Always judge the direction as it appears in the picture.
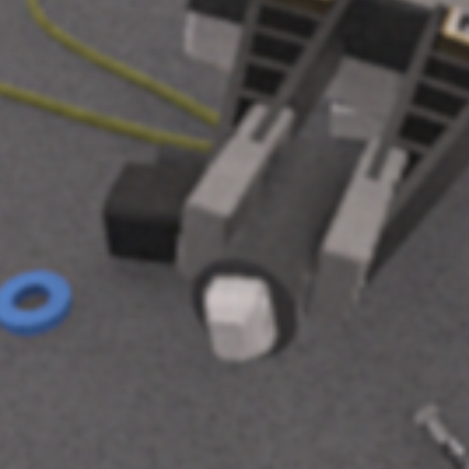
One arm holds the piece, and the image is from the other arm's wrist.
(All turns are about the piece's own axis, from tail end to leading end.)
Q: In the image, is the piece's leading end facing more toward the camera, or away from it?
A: Toward
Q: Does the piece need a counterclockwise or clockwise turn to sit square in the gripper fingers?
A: Clockwise
